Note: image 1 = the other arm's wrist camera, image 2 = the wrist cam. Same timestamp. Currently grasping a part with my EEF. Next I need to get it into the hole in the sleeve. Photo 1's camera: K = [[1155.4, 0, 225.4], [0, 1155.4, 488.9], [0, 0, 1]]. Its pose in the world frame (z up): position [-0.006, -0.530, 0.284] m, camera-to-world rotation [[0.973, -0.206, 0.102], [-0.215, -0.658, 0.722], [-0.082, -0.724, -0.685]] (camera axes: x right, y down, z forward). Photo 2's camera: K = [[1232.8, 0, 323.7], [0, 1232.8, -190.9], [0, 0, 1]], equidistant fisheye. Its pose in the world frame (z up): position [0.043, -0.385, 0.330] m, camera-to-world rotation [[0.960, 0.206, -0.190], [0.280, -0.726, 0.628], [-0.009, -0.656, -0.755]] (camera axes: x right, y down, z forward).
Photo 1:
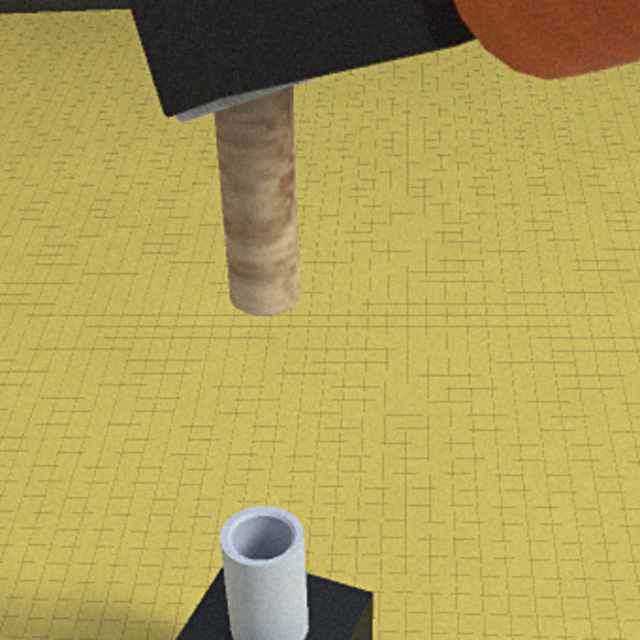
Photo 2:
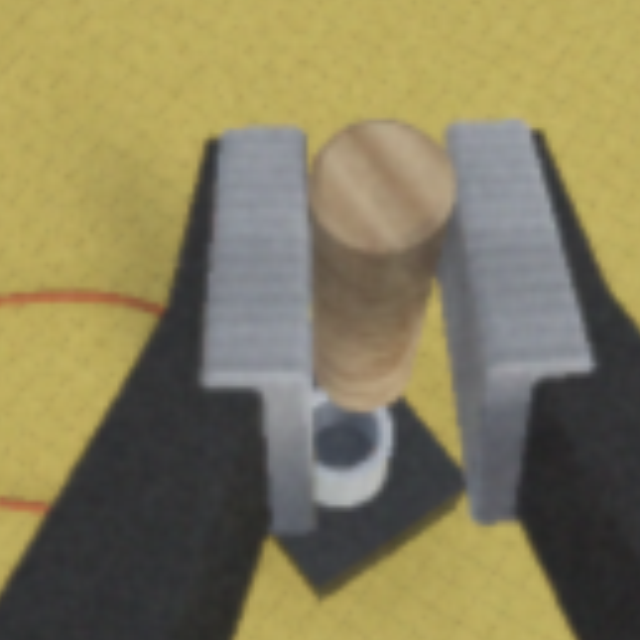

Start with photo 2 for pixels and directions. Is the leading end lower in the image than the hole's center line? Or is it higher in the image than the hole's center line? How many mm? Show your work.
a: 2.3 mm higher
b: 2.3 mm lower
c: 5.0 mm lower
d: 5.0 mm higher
Leading end at (362, 366), hole at (340, 432)
Gap along the axis ≈ 71.2 mm
Pushed straight in, it lands at (355, 455)
Its miss has a component of 23.6 px toward the bottom of the picture
Scale that way ≈ 4.72 px/mm
Offset = 23.6 / 4.72 = 5.0 mm
Answer: c
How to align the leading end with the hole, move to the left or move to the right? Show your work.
Leading end at (362, 366), hole at (340, 432)
Gap along the axis ≈ 71.2 mm
Pushed straight in, it lands at (355, 455)
Its miss has a component of 15.1 px to the right
Scale that way ≈ 5.04 px/mm
Offset = 15.1 / 5.04 = 3.0 mm
Answer: Left
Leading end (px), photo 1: (265, 299)
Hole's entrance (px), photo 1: (261, 535)
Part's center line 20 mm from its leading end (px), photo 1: (260, 211)
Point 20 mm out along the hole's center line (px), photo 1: (256, 475)
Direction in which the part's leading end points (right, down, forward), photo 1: [0.07, 0.73, 0.68]
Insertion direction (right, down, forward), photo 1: [0.08, 0.72, 0.68]
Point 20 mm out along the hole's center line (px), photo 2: (340, 410)
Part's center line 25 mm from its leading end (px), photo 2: (367, 316)
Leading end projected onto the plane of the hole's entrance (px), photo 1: (282, 542)
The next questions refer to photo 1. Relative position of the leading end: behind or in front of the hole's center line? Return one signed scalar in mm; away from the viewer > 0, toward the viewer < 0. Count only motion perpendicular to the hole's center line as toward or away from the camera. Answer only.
-3.1
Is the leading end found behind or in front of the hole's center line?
In front
